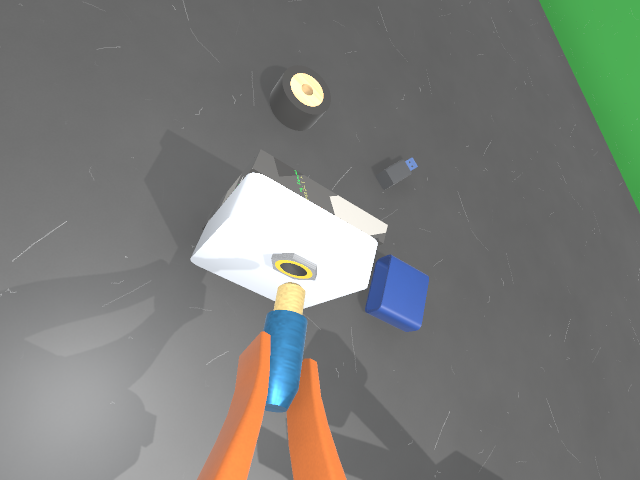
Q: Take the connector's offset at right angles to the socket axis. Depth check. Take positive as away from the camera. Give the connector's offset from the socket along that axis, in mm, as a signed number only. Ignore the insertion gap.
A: -4.1
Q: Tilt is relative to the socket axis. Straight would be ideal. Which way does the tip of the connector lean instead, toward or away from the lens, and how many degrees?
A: Away from the lens, 10°
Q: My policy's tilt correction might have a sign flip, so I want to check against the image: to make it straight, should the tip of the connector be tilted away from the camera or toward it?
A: The tip should be tilted toward the camera.
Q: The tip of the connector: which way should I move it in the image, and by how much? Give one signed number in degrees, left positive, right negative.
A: -8°
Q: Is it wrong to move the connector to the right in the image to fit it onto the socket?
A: Yes
